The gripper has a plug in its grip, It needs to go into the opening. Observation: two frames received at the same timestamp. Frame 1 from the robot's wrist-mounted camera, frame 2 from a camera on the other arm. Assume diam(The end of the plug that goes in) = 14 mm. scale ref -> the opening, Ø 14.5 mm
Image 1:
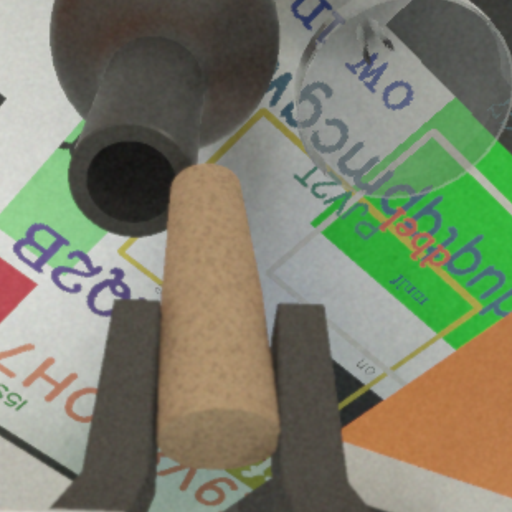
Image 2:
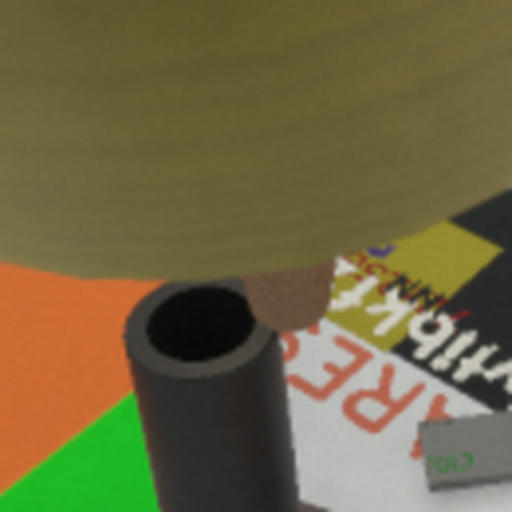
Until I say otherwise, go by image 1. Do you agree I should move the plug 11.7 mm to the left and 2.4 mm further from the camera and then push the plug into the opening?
Not yet. Swing the plug's back end 6° to the left and 16° nearer to the camera, pivoting on its tip. Then make that move, and guide it straight in.
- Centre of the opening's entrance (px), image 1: (131, 183)
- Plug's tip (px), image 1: (205, 190)
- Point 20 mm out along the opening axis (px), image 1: (116, 247)
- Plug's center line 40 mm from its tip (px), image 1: (217, 414)
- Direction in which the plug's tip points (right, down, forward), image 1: [-0.01, -0.77, 0.64]
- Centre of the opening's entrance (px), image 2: (201, 323)
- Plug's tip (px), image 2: (289, 296)
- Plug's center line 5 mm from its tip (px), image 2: (289, 276)
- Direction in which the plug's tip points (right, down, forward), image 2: [-0.07, 0.59, 0.80]
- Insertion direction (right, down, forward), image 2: [0.02, 0.79, 0.61]
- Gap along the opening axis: 3.3 mm
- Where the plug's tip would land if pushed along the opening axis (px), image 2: (291, 314)
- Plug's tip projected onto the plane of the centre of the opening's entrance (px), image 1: (206, 180)

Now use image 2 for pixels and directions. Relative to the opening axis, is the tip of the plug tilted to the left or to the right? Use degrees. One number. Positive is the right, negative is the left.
-2
